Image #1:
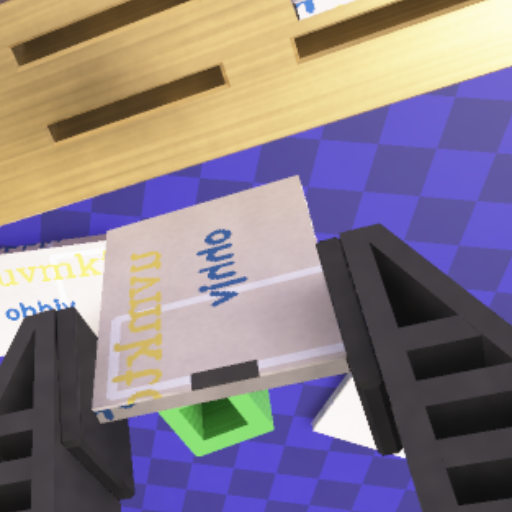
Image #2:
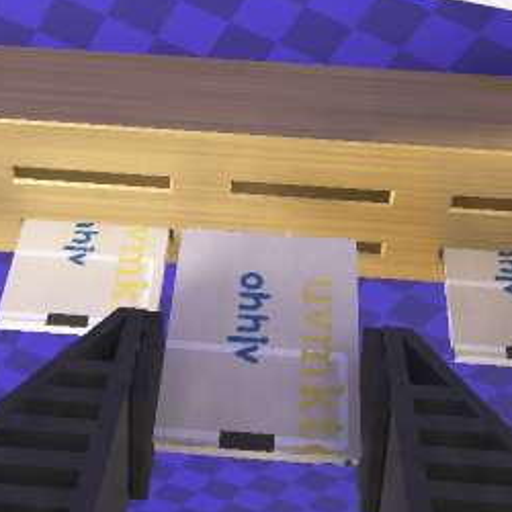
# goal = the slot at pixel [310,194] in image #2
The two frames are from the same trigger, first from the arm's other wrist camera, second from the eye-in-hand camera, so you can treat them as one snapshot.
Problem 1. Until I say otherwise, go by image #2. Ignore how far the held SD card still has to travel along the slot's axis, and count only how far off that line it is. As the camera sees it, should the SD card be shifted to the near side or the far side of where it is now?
the far side

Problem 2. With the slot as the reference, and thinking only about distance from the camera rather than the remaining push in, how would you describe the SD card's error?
Closer to the camera than the target

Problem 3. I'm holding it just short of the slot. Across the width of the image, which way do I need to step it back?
To the right.

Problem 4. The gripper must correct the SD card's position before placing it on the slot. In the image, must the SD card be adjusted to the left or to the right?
To the right

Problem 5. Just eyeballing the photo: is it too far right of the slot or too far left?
It's too far left.
